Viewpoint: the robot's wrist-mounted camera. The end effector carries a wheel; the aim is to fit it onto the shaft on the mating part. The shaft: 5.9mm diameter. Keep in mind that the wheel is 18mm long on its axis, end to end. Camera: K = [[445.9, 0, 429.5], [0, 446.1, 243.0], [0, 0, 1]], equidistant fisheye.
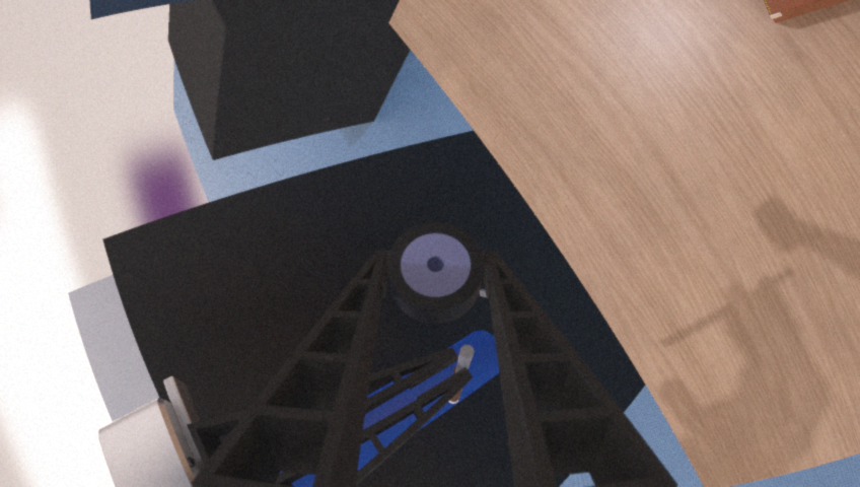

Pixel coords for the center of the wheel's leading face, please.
[435, 281]
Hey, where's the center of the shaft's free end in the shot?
[467, 351]
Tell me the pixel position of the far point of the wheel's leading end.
[440, 242]
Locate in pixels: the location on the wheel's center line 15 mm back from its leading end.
[435, 267]
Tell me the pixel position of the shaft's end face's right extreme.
[473, 352]
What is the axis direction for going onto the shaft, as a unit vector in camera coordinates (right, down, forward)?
[0.01, 0.46, 0.89]
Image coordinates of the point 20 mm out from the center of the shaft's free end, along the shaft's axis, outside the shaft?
[470, 338]
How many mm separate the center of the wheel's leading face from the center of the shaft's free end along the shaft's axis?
Unclear from nearly end-on: about 0 to 16 mm. A side view would settle it.
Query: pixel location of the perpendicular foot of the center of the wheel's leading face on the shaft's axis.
[467, 348]
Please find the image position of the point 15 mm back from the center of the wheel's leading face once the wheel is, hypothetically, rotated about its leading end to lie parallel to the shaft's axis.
[435, 267]
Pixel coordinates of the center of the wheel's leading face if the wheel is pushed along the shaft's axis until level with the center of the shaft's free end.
[435, 287]
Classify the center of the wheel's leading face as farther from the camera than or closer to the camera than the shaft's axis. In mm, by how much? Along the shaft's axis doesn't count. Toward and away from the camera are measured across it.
farther, 27.8 mm
